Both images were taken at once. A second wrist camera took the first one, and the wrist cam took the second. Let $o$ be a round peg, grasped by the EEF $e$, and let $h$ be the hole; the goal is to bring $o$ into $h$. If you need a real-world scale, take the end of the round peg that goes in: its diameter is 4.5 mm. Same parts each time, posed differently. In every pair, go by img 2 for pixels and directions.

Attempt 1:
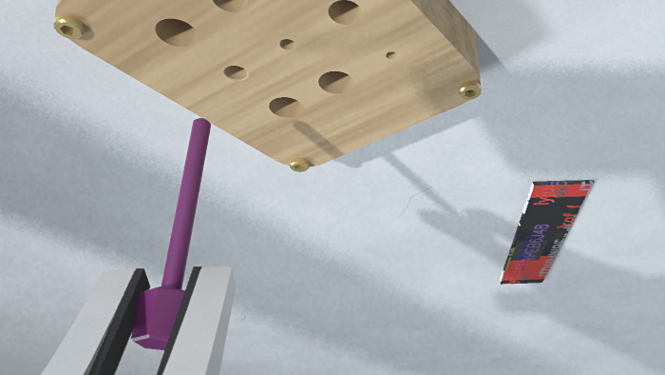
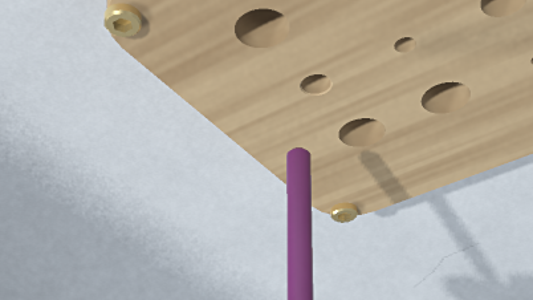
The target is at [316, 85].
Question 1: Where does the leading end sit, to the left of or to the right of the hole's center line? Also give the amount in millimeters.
left, 4 mm
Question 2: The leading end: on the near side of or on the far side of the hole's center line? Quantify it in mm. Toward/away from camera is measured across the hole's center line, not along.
near side, 7 mm

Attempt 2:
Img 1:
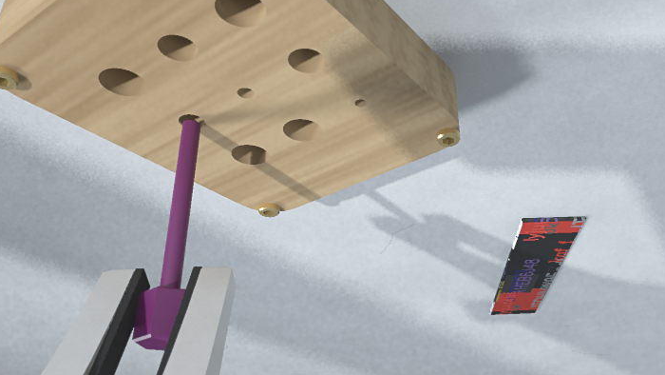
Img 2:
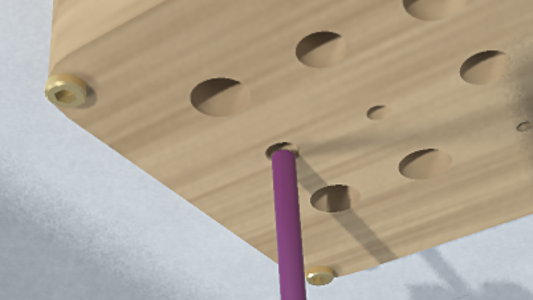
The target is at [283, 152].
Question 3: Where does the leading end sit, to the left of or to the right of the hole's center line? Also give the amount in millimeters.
0 mm
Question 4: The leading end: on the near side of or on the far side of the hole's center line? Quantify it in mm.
0 mm
